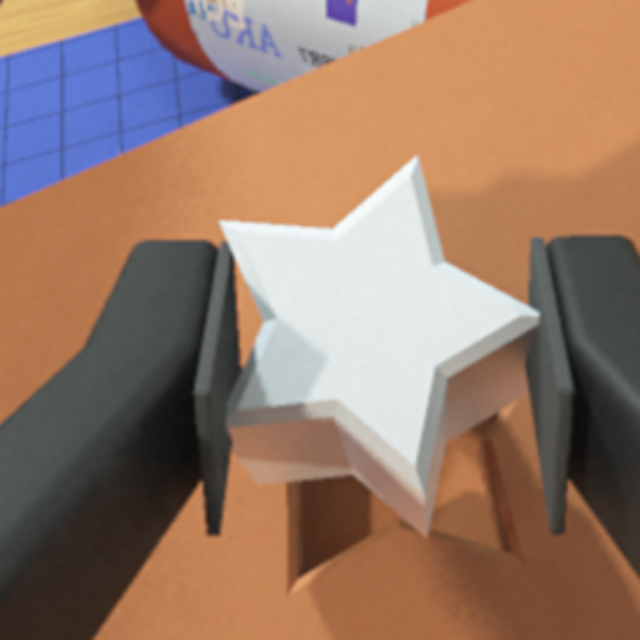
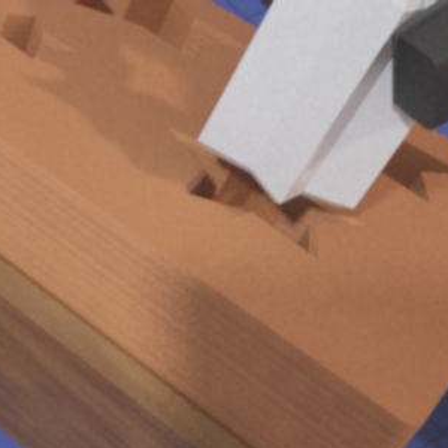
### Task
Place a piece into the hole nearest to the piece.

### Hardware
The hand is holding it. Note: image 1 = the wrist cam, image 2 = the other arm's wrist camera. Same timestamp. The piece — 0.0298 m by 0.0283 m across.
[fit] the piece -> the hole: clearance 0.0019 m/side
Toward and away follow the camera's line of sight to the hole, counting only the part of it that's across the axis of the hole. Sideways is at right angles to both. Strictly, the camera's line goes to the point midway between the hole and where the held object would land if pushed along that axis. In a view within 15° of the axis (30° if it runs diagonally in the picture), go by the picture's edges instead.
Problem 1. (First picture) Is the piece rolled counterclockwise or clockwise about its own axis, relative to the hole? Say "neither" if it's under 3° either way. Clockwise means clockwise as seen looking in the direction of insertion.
Clockwise

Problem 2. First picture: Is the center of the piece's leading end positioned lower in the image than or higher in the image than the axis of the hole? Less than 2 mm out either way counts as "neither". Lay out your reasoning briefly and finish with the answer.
Leading end at (378, 398), hole at (384, 419)
Gap along the axis ≈ 4.6 mm
Pushed straight in, it lands at (378, 407)
Its miss has a component of 12.0 px up in the image
Scale that way ≈ 9.07 px/mm
Offset = 12.0 / 9.07 = 1.3 mm
Answer: neither

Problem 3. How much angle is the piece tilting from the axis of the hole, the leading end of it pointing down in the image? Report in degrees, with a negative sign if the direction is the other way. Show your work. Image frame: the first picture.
Leading end at (378, 398)
30 mm back along its center line: (366, 332)
If it were straight, that would be at (377, 326)
The difference has a component of 5.6 px down in the image
At about 11.03 px/mm, that's 5.6 / 11.03 = 0.5 mm
Its rear end leans asin(0.5 / 30) = 1° that way, so its leading end points up in the image
Answer: -1
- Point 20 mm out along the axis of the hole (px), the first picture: (385, 378)
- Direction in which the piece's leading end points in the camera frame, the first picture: [0.06, 0.30, 0.95]
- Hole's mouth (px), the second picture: (262, 188)
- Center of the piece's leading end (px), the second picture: (271, 168)
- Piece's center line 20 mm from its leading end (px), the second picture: (335, 65)
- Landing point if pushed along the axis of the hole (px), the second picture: (258, 190)

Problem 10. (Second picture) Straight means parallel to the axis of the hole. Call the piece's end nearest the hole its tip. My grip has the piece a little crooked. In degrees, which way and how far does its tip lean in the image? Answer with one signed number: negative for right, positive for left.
2°

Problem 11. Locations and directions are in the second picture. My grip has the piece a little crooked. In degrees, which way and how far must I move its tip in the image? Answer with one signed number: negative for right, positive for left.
-2°
